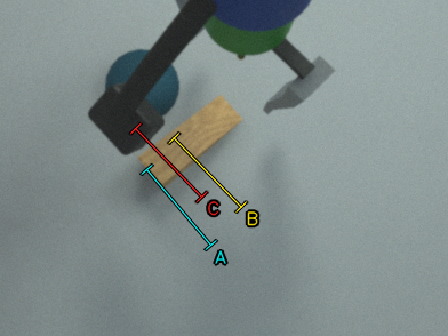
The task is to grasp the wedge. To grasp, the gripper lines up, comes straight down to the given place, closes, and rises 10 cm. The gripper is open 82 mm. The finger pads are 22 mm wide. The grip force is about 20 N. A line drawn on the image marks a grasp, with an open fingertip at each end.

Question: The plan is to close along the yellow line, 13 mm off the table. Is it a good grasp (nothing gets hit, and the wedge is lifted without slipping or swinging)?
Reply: No
